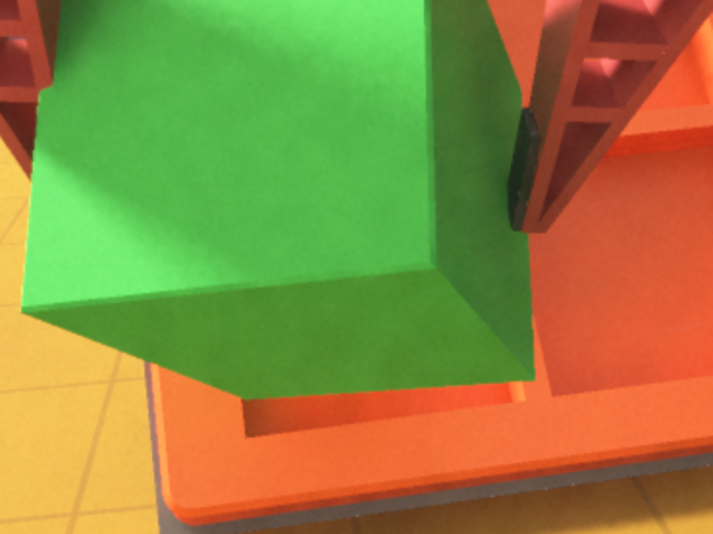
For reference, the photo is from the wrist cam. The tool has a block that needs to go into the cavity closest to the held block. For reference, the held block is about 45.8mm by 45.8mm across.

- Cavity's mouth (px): [365, 287]
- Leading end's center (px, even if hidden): [382, 248]
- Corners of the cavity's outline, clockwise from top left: [214, 181], [471, 152], [525, 400], [245, 438]
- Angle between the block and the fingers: 40°
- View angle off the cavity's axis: 22°
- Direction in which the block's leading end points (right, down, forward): [0.35, 0.23, 0.91]
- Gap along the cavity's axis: 26.8 mm
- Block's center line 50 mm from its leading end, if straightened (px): [425, 63]
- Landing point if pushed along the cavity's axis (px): [368, 306]
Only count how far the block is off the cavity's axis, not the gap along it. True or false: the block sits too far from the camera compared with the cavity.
False
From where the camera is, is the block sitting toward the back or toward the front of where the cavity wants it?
front
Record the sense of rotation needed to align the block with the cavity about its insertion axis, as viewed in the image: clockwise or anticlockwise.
anticlockwise
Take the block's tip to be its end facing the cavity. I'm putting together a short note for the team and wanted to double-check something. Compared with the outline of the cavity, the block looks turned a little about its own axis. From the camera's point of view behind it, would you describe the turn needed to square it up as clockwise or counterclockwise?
Counterclockwise
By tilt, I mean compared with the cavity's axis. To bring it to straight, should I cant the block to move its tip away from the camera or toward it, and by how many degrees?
Tip toward the camera, 10°
